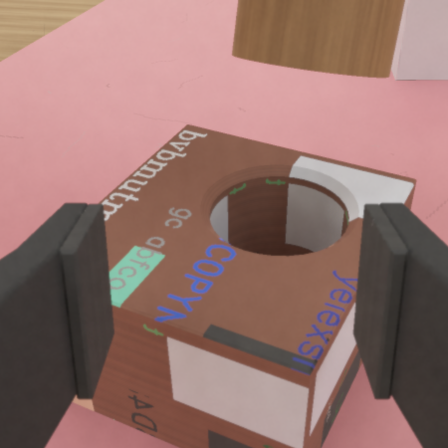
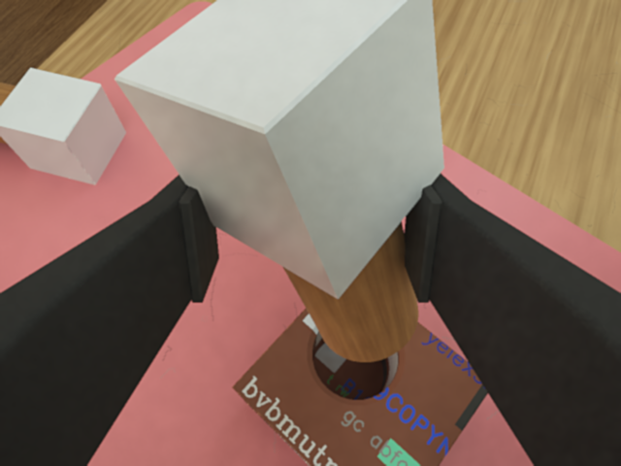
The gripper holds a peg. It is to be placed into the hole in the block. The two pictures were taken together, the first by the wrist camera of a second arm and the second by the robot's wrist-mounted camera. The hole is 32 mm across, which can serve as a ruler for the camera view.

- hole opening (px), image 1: (279, 206)
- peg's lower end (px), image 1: (310, 65)
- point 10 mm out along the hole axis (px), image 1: (281, 168)
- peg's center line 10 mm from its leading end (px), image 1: (318, 10)
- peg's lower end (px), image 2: (367, 313)
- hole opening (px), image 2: (356, 353)
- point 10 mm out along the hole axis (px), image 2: (358, 346)
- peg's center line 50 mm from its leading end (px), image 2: (327, 206)
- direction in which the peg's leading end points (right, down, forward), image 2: [0.27, 0.61, 0.74]
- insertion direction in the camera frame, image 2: [-0.01, 0.45, 0.89]
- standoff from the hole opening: 33 mm
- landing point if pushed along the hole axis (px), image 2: (356, 339)
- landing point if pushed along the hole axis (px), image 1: (300, 203)
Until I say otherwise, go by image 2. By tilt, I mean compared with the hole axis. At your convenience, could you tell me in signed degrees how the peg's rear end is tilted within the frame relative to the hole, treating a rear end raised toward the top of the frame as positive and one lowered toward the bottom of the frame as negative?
+12.3°
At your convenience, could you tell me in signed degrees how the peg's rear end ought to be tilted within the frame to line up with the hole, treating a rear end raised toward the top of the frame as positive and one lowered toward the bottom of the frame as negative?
-12.3°
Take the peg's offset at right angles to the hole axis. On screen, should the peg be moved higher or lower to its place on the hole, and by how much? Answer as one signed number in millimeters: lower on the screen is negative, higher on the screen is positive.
-5 mm
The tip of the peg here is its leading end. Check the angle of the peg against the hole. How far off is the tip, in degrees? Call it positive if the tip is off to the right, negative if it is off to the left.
+16.3°
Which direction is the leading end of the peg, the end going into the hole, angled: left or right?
right
